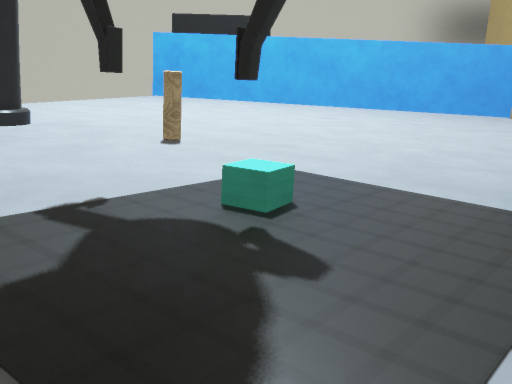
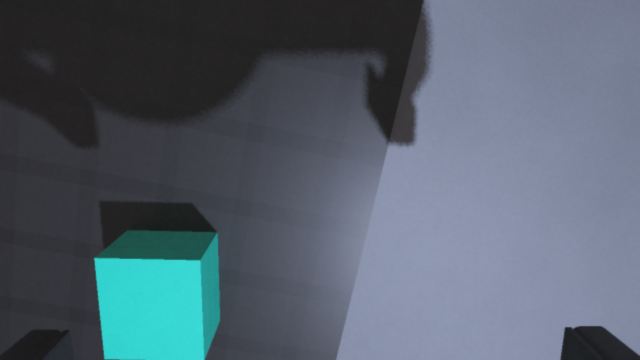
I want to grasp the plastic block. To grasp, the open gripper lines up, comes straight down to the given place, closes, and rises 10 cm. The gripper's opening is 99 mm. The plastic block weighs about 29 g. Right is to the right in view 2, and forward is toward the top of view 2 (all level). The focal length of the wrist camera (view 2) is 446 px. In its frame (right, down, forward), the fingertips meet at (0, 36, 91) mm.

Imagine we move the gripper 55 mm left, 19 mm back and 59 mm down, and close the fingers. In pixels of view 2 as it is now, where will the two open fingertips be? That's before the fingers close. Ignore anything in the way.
(11, 301) and (301, 299)

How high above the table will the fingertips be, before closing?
20 mm

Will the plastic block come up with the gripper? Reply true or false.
true

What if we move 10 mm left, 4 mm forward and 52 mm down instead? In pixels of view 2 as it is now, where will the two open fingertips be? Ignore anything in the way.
(128, 243) and (441, 241)

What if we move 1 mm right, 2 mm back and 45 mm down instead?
(158, 271) and (484, 269)
